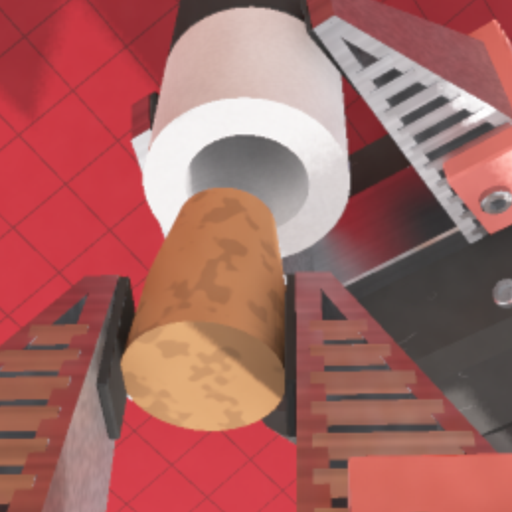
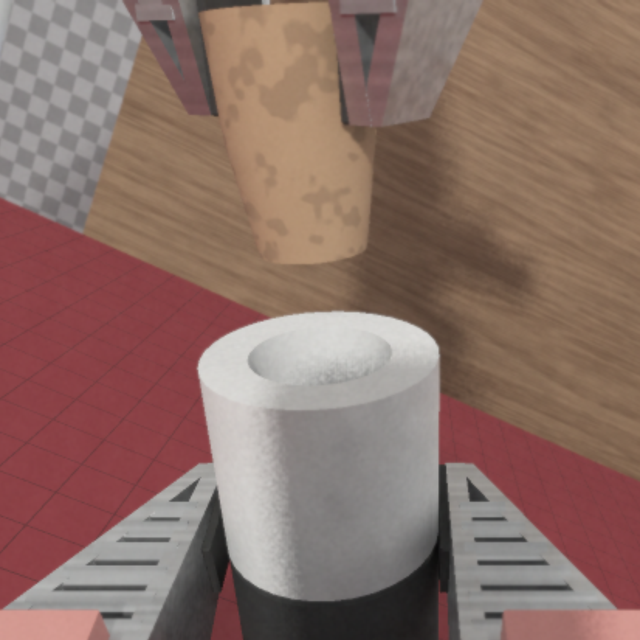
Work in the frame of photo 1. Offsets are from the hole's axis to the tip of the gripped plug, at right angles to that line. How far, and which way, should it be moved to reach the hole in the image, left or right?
2.3 mm right

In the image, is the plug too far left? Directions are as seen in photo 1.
Yes

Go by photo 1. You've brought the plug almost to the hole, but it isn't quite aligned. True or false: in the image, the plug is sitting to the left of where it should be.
True

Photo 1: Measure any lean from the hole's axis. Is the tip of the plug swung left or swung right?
It's swung right.

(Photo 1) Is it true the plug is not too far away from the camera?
Yes

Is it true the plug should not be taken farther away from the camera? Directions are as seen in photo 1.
No

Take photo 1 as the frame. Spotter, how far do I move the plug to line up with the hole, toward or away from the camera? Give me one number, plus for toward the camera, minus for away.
-2.3 mm
